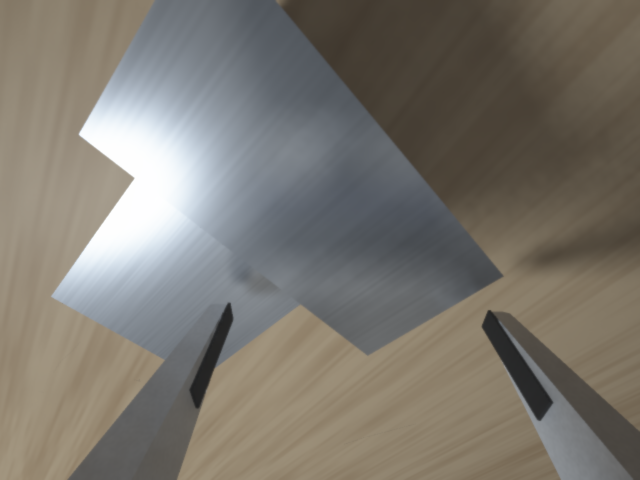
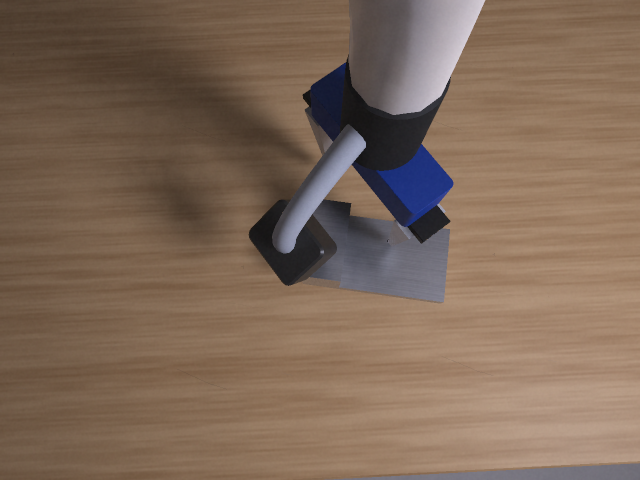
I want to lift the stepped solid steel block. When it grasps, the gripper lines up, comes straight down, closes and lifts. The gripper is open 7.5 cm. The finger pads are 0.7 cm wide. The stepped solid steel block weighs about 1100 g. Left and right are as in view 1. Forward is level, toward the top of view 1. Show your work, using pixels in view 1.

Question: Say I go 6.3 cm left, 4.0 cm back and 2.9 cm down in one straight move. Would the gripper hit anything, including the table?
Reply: Path of the gripper's tip: (357, 314) to (208, 330)
Height above the table: 2.0 cm to -0.9 cm
After 2.4 cm, a finger hits the stepped solid steel block at (191, 324).
Answer: Yes.
